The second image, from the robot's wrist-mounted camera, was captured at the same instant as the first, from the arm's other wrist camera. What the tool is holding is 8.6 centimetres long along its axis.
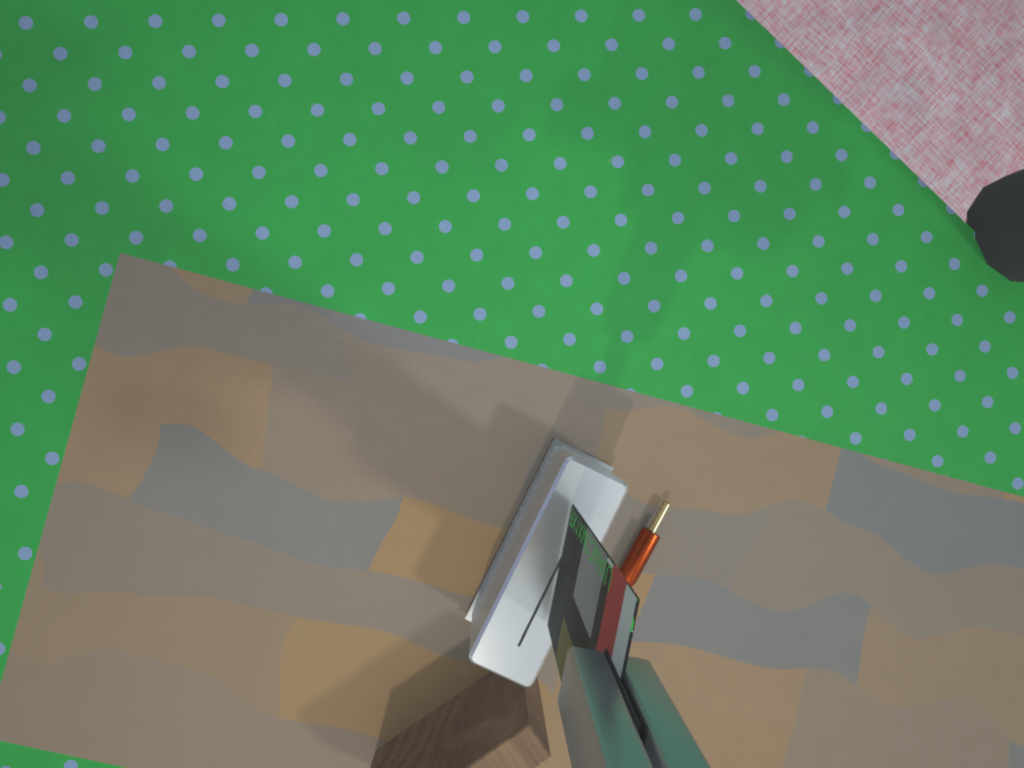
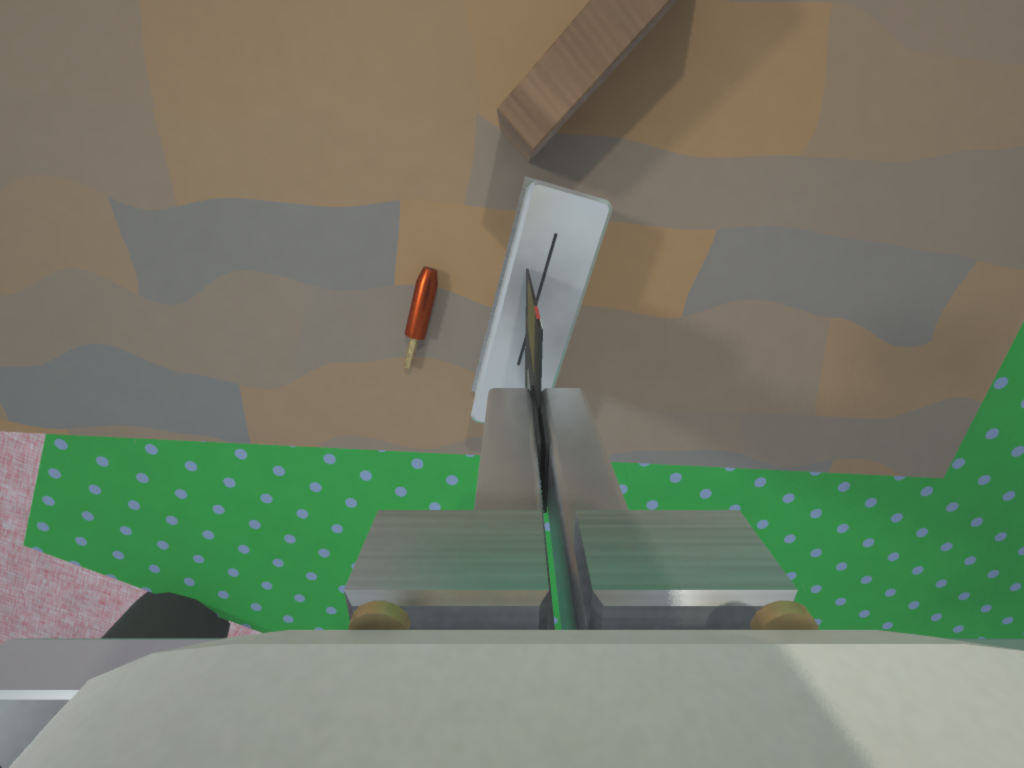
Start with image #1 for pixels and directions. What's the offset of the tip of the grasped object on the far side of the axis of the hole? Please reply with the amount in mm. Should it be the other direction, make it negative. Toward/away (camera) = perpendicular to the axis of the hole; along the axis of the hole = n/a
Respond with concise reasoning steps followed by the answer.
Image #1: tip at [560, 564], hole at [545, 590]
Image #2: tip at [526, 336], hole at [536, 303]
Let g be the gap along the axis, d the offset away from image #1's camera, and s the offset to the right in image #1
s ≈ 9.8 mm
In image #1 it looks -8.3 mm out along the axis: 0.44 g + 0.9 d - 0.05 s = -8.3
In image #2 it looks 12.0 mm out along the axis: 0.22 g - 0.94 d + 0.26 s = 12.0
Solving: g = 1.9 mm, d = -9.6 mm
Final answer: -9.6
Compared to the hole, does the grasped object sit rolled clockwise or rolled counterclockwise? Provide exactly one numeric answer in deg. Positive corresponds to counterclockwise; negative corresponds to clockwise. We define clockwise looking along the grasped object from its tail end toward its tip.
15
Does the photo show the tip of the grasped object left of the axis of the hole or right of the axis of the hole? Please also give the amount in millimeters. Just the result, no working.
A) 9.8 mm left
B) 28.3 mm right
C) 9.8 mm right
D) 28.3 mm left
C
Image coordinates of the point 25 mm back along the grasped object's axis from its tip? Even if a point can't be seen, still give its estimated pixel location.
[571, 591]
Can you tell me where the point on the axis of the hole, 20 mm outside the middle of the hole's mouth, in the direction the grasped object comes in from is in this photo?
[552, 614]
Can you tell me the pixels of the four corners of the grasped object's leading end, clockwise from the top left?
[571, 507], [573, 507], [549, 621], [547, 621]
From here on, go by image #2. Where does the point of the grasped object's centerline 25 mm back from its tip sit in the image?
[528, 356]
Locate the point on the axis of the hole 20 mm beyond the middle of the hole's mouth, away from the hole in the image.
[538, 315]
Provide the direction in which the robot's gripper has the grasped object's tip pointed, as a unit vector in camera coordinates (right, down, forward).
[0.00, -0.38, 0.92]
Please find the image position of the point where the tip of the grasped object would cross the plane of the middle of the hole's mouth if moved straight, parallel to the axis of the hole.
[526, 335]
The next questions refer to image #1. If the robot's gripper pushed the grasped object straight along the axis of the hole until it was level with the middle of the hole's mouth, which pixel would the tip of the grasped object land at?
[559, 562]
